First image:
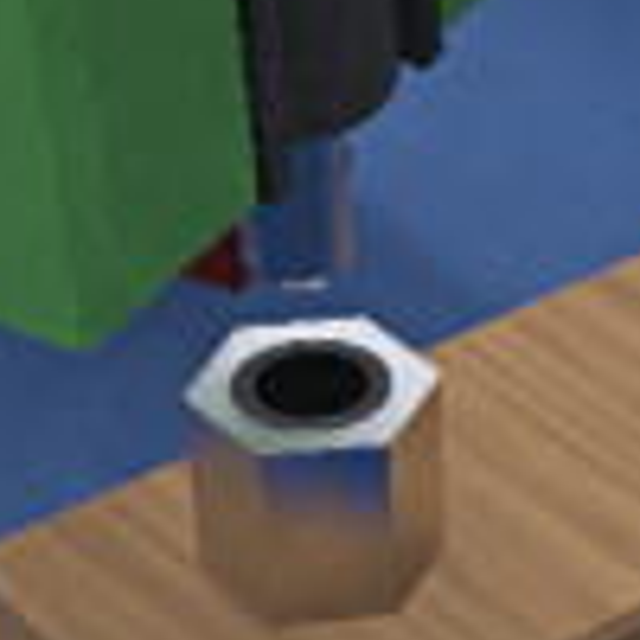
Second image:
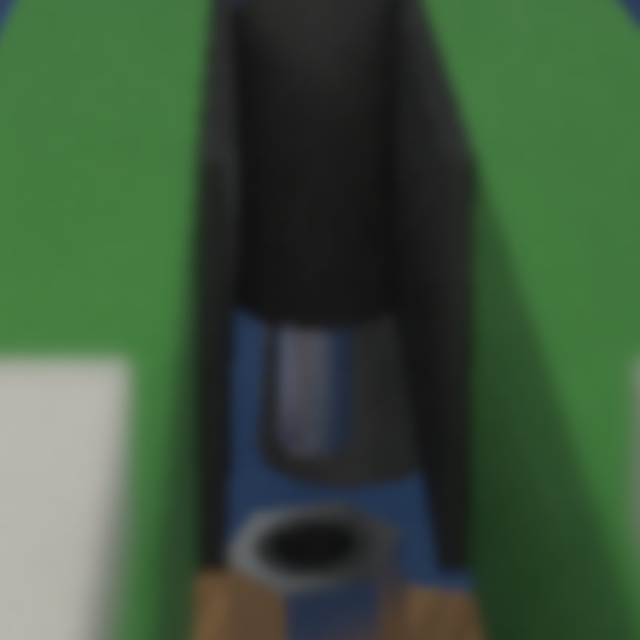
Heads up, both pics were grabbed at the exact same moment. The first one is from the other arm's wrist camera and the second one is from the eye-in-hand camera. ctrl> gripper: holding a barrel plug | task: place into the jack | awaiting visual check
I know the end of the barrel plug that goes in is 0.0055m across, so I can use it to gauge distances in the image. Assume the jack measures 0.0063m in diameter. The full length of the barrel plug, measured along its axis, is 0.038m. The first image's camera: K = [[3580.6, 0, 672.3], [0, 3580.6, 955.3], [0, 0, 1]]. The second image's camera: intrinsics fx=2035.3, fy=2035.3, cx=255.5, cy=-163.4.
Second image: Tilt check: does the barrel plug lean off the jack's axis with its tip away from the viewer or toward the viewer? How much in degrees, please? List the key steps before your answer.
If it were straight, the barrel plug would be seen about 63° from end-on
It's seen about 64° from end-on
Its top leans 64 - 63 = 1° away from the viewer, so its tip points toward the viewer
Final answer: toward, 1°

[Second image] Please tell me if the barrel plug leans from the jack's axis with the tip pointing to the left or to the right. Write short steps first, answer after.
Tip at [313, 445]
30 mm back along its center line: [315, 39]
If it were straight, that would be at [285, 42]
The difference has a component of 30.3 px to the right
At about 14.42 px/mm, that's 30.3 / 14.42 = 2.1 mm
Its top leans asin(2.1 / 30) = 4° that way, so its tip points to the left
Final answer: left

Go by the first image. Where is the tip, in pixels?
[300, 265]

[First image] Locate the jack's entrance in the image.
[311, 385]

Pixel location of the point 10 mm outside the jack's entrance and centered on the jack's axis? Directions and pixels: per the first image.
[300, 217]

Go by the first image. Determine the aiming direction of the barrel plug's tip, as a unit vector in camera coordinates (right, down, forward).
[0.01, 0.68, 0.73]

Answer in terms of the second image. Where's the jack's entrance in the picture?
[313, 545]

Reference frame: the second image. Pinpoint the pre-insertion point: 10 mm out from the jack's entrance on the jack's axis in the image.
[304, 416]

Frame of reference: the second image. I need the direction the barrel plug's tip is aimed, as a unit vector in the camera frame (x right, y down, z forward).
[0.00, 0.99, 0.16]

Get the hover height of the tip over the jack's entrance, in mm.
7.6 mm

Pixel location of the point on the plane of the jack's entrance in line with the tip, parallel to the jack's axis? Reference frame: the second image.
[320, 542]

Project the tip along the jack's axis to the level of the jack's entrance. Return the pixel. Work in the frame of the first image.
[309, 391]
